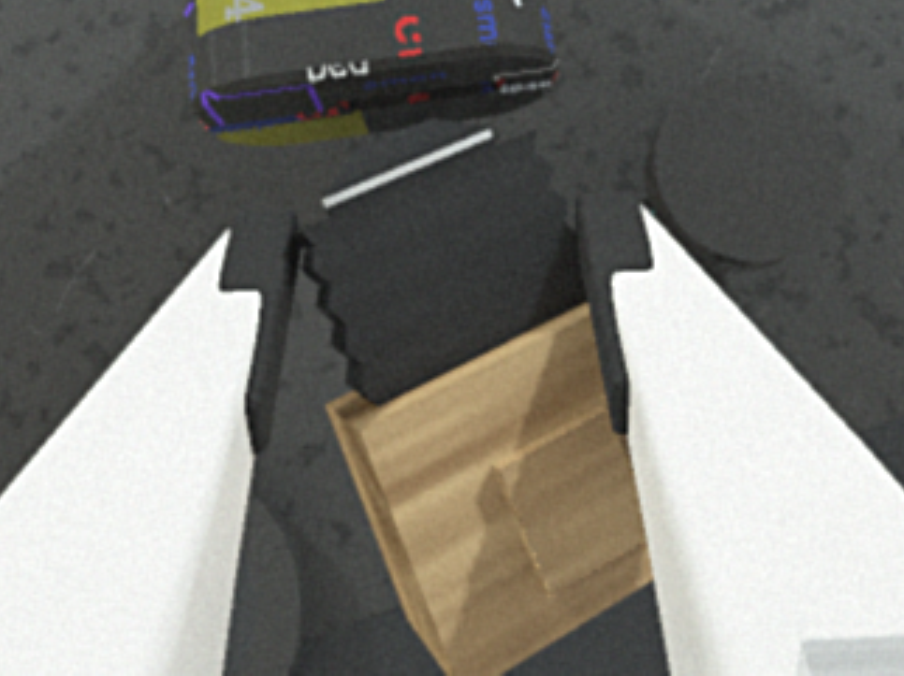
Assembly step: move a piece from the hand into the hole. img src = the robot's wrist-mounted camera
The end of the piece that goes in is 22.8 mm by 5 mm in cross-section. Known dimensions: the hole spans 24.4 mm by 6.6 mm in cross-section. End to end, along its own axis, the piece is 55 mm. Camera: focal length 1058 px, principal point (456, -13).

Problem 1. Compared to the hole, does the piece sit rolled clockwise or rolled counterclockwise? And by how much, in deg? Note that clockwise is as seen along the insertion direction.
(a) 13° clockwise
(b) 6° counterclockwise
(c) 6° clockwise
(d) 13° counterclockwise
a
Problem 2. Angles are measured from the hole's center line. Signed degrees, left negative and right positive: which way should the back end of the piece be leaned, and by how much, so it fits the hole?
-15°
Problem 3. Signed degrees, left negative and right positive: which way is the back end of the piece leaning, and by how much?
+15°
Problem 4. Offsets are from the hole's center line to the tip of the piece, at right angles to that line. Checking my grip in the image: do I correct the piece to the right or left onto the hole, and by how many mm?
Right, 4.6 mm
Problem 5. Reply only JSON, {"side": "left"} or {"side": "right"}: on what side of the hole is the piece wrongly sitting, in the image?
{"side": "left"}
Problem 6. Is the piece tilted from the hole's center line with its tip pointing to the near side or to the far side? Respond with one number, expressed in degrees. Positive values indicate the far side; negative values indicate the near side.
-13
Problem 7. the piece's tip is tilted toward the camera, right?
yes
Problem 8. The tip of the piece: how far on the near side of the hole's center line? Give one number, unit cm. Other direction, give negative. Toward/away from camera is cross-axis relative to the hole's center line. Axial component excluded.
1.03
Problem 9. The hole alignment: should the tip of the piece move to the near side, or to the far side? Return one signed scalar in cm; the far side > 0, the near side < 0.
1.03
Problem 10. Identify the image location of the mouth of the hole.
(423, 98)
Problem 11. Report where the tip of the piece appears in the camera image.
(392, 135)
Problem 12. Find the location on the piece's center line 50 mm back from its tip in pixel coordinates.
(552, 525)
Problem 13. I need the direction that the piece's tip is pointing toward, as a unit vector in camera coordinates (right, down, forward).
[-0.39, -0.91, 0.15]
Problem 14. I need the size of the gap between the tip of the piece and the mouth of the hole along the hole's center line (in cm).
0.73 cm
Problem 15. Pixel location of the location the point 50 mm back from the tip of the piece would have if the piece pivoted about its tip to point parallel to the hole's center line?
(445, 583)
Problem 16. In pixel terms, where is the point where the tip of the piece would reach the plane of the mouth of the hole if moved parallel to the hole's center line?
(385, 80)
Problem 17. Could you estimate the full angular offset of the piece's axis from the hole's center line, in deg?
20°
